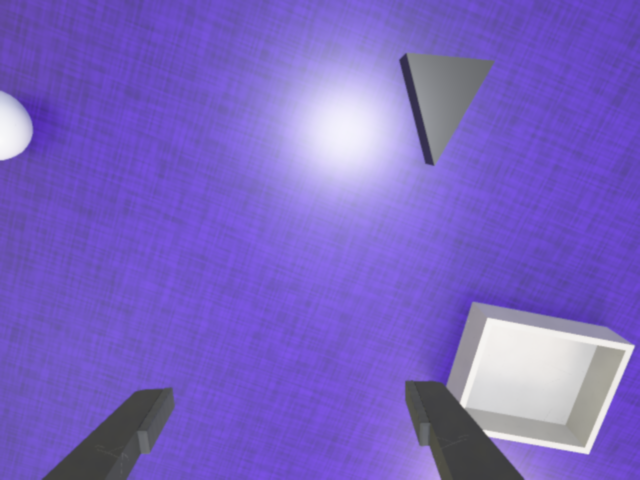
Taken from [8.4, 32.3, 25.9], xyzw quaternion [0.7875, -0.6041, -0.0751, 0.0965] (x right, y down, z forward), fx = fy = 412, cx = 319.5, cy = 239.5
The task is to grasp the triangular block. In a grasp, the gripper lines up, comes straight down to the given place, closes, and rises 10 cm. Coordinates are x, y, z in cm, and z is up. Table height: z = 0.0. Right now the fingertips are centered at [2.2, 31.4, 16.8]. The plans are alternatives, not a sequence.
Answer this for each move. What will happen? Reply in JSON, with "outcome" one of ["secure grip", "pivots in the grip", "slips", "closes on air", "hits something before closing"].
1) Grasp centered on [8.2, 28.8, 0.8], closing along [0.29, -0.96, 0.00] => {"outcome": "hits something before closing"}
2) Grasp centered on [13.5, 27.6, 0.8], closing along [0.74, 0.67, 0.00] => {"outcome": "hits something before closing"}
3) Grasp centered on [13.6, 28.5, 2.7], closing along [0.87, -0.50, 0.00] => {"outcome": "closes on air"}
